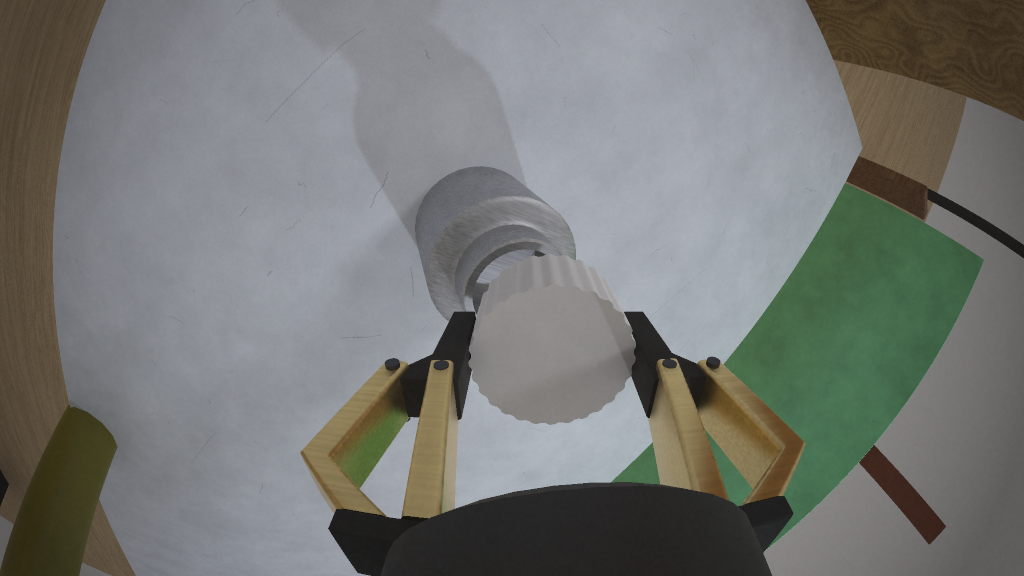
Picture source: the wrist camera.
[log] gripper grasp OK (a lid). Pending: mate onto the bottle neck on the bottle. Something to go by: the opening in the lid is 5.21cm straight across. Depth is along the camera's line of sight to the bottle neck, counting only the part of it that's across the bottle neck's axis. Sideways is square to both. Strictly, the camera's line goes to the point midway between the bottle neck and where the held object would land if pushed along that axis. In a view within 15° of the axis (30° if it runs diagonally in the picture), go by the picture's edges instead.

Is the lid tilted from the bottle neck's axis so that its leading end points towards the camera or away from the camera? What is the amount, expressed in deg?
Away, 17°

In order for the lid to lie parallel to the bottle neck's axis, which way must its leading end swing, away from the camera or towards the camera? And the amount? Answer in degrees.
Towards, 17°

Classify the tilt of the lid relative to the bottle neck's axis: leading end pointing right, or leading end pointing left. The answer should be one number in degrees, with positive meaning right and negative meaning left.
13

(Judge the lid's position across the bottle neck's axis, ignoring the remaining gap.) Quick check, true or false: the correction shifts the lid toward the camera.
True

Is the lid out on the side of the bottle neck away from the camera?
Yes

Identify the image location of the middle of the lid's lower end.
(548,321)

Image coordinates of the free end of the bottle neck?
(518,292)

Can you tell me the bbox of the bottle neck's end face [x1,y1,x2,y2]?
[464, 241, 569, 337]

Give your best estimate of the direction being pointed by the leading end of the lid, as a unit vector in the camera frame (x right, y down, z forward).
[0.03, -0.39, 0.92]

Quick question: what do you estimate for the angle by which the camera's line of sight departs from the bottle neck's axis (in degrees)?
37°

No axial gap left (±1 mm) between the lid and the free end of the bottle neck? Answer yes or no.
No

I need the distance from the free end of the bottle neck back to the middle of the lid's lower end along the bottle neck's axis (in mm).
24 mm

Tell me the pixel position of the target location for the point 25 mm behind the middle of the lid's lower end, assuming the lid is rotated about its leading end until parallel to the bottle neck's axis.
(575,360)

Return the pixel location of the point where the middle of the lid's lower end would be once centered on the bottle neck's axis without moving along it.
(538,322)

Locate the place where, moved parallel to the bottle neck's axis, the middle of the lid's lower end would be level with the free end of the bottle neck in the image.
(528,292)
